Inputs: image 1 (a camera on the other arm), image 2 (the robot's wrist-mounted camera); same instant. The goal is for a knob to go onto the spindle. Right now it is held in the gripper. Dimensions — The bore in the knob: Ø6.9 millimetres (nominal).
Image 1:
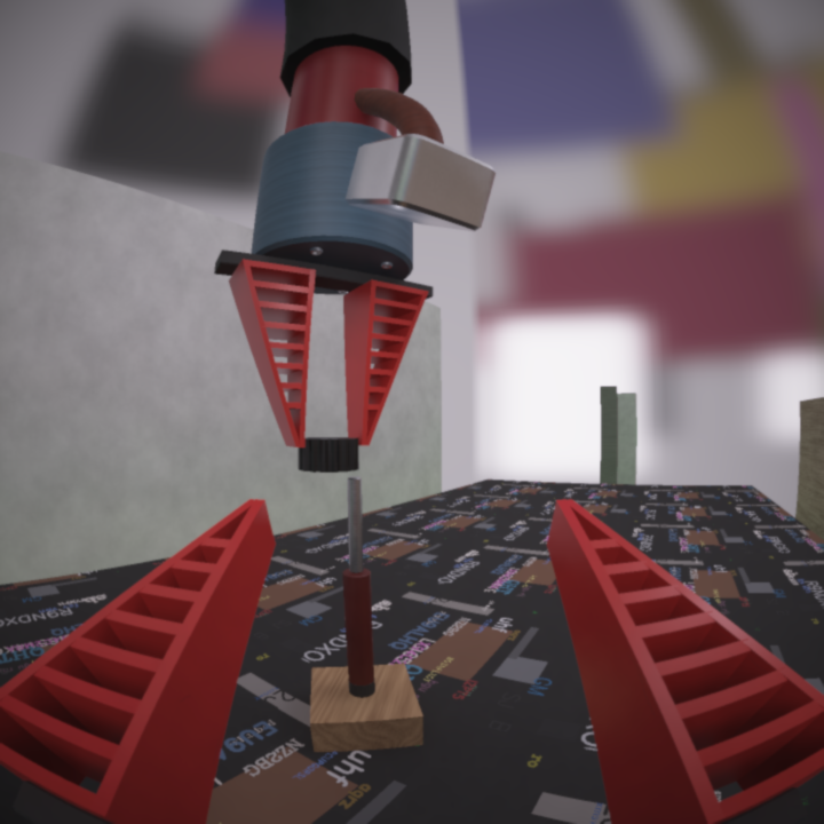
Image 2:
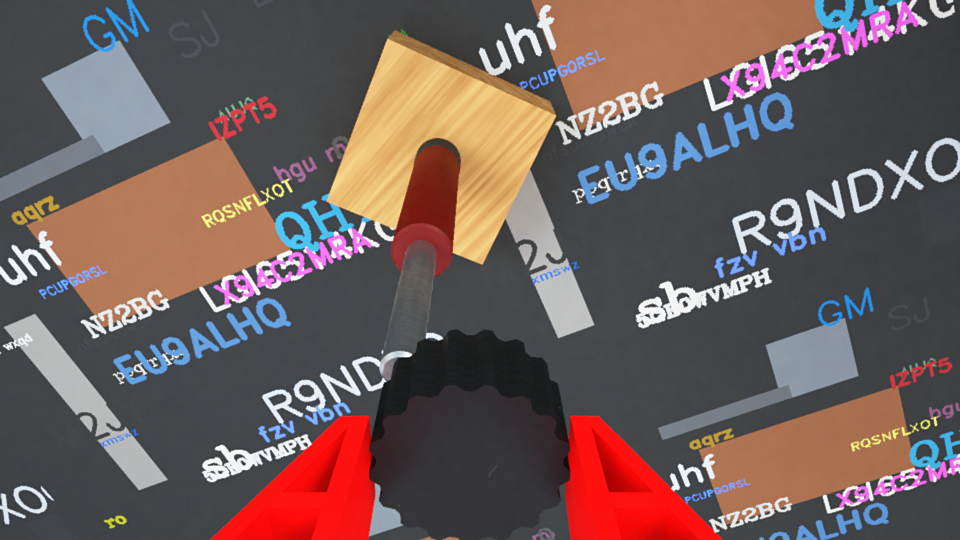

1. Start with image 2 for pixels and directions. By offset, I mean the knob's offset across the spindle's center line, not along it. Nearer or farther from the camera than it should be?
farther
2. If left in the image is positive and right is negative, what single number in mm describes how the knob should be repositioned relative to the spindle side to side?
+11 mm
